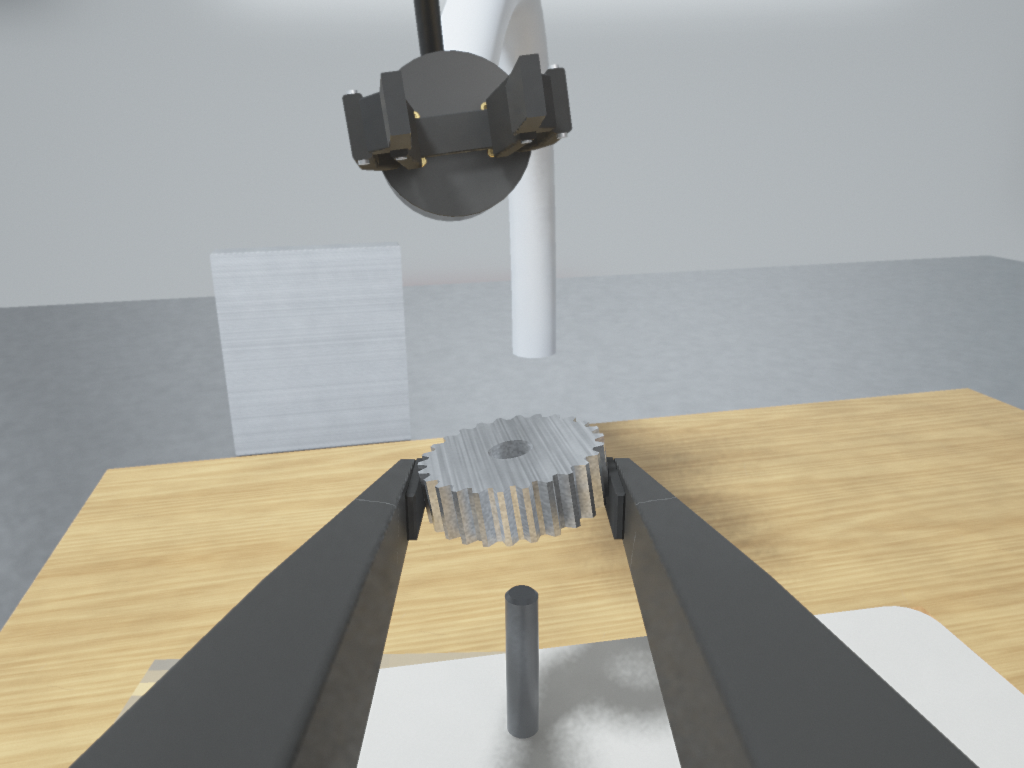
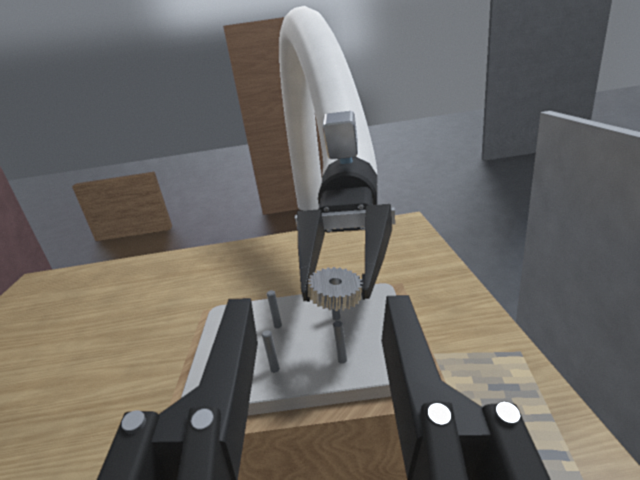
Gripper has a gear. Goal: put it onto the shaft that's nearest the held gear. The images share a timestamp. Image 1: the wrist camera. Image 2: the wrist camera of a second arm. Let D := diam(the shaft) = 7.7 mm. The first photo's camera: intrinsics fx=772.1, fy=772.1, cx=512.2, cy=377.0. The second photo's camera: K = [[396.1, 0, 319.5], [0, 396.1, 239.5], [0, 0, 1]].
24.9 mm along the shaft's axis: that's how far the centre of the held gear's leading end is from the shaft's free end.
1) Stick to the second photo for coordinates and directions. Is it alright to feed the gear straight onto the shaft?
Not yet. Tilt the gear's rear end 8° left, pivoting on its leading end. Shift the gear 1 mm left and 2 mm closer to the camera. Then push it straight on.
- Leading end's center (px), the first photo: [518, 498]
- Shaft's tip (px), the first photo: [521, 592]
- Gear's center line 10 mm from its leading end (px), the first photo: [511, 455]
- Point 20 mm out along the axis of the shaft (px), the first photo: [520, 513]
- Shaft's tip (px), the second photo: [337, 323]
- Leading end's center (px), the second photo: [334, 294]
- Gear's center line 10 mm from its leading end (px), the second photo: [335, 283]
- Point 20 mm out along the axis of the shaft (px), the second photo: [334, 301]
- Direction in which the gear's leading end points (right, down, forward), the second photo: [-0.02, 0.88, 0.47]
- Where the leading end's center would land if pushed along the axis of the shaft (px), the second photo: [338, 321]
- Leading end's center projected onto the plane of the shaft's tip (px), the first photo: [519, 598]

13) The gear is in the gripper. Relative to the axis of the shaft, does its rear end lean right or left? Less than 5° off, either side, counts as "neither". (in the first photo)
Left

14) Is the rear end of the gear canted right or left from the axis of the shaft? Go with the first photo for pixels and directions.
Left
